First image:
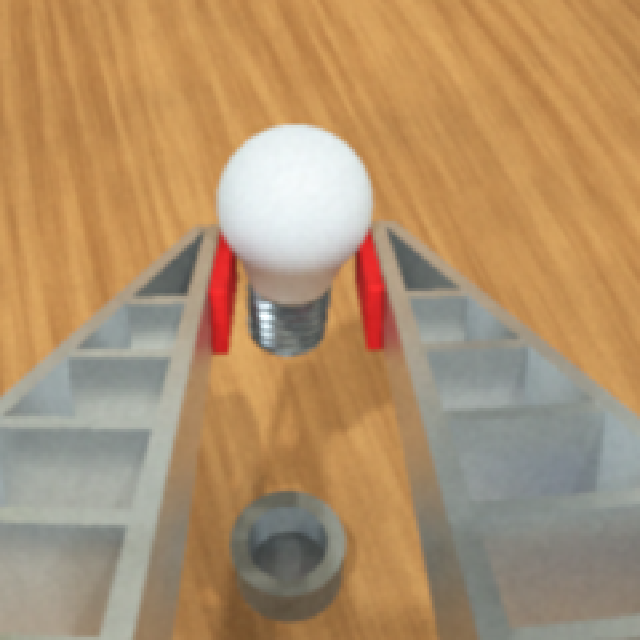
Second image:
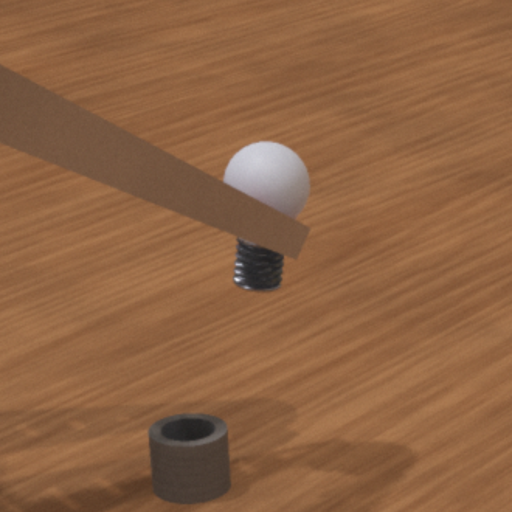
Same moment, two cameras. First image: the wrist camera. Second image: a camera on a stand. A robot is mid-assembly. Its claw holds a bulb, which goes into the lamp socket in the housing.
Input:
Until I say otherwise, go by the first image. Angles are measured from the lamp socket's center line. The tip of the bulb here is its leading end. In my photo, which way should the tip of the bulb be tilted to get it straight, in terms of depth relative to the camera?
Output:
Away from the camera

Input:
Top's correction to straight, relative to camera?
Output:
7° toward the camera.

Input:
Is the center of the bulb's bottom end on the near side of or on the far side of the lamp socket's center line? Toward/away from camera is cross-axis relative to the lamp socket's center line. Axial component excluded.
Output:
Far side

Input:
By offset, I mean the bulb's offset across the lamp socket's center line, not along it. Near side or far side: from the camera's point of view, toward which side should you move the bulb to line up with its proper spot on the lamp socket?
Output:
Near side

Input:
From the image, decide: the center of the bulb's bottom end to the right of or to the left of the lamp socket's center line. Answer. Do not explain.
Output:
Right

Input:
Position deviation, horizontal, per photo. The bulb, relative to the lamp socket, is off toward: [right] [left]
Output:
Right

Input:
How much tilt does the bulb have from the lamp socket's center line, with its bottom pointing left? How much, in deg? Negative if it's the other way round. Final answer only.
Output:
4

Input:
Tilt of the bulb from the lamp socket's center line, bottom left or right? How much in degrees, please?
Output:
4 degrees left
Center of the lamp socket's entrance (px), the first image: [287, 542]
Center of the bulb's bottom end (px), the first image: [286, 328]
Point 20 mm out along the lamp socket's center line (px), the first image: [284, 494]
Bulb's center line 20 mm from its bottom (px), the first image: [293, 230]
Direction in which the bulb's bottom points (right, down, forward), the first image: [-0.05, 0.75, 0.66]
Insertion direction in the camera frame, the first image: [0.02, 0.66, 0.75]
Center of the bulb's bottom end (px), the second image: [257, 284]
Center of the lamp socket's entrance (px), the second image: [188, 429]
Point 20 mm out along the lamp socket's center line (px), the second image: [182, 353]
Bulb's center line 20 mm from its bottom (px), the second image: [264, 205]
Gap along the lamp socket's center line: 33 mm
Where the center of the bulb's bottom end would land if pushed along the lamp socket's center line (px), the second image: [263, 408]
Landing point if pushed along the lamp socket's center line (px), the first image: [290, 430]
